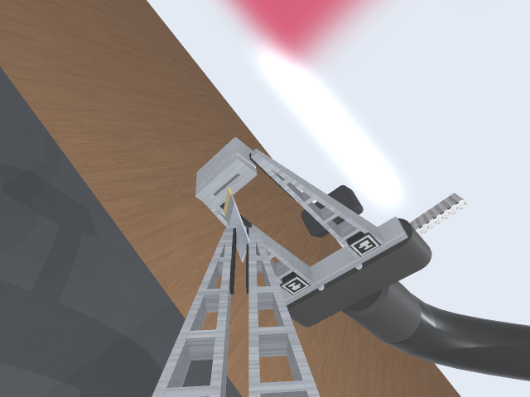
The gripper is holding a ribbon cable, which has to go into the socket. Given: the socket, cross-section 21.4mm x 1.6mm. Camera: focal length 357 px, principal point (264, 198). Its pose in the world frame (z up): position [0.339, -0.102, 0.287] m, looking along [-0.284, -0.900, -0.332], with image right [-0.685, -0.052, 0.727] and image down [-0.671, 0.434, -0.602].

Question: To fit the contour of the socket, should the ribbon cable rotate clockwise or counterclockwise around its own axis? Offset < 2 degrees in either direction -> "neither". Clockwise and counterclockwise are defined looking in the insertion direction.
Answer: Clockwise

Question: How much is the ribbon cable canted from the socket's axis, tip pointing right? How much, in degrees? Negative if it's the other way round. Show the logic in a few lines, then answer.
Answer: Tip at (226, 199)
30 mm back along its center line: (243, 246)
If it were straight, that would be at (228, 240)
The difference has a component of 15.2 px right
At about 2.04 px/mm, that's 15.2 / 2.04 = 7.5 mm
Its back end leans asin(7.5 / 30) = 14° that way, so its tip points left
Final answer: -14

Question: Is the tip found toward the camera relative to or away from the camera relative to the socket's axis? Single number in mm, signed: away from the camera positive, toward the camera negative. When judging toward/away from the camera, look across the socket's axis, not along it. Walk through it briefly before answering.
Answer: Tip at (226, 199), socket at (225, 185)
Gap along the axis ≈ 12.6 mm
Pushed straight in, it lands at (225, 185)
Its miss has a component of 0.0 px away from the camera
Scale that way ≈ 1.36 px/mm
Offset = 0.0 / 1.36 = 0.0 mm
Final answer: 0.0

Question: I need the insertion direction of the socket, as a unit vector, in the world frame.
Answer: [0.30, -0.95, 0.06]

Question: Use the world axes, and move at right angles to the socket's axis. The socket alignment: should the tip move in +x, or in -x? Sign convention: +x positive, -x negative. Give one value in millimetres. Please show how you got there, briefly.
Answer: Move right ≈ 0.0 mm, along [-0.68, -0.17, 0.71]
Move away from the camera ≈ 0.0 mm, along [-0.67, -0.26, -0.70]
x: 0.0 × -0.68 + 0.0 × -0.67 = 0.0 mm
Final answer: 0.0

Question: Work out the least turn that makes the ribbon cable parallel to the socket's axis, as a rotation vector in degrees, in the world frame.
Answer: [-1, -2, -20]

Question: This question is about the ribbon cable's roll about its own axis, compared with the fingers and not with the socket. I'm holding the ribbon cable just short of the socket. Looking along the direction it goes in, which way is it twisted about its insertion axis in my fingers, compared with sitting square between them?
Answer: Clockwise

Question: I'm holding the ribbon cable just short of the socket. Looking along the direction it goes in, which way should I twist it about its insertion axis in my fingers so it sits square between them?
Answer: Counterclockwise

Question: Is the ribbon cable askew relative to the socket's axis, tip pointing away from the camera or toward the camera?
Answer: Toward

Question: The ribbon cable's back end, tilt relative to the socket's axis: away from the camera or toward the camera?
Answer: Away
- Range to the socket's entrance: 20.6 cm
